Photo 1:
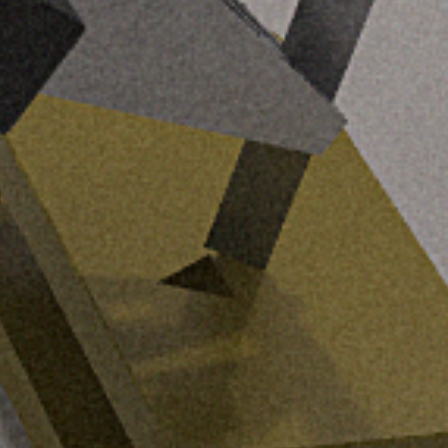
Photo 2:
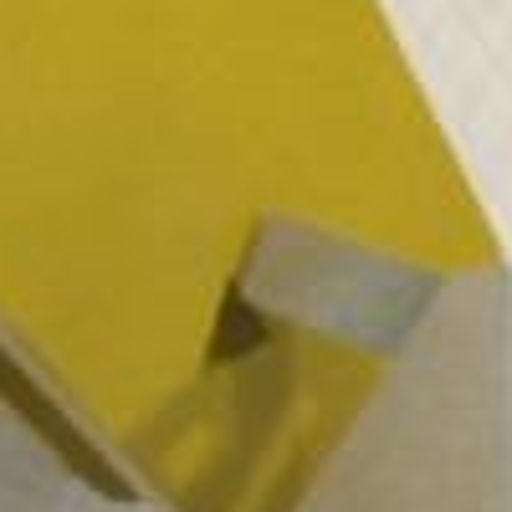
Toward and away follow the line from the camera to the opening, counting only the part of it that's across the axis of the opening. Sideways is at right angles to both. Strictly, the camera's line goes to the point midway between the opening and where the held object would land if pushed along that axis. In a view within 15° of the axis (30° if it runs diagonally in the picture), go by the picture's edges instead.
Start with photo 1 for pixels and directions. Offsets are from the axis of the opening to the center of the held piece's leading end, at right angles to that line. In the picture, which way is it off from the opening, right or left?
right
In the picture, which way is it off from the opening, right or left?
right
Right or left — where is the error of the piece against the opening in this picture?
Right
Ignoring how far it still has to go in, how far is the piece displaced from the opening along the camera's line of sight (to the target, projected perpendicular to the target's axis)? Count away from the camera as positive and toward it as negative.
+6 mm
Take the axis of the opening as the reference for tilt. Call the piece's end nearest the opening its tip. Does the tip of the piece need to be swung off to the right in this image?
Yes.
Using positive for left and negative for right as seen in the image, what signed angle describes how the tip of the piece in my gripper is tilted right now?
9.2°
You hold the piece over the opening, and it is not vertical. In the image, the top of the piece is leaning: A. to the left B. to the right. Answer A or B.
B
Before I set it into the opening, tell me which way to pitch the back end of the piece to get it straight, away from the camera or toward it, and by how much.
Away from the camera by 8.1°
